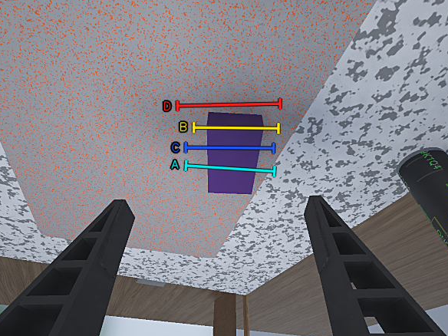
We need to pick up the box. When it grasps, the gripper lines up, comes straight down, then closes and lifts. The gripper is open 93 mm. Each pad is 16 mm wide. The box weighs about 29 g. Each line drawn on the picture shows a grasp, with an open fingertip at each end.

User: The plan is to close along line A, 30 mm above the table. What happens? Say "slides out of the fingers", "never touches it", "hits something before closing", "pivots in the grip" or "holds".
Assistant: never touches it
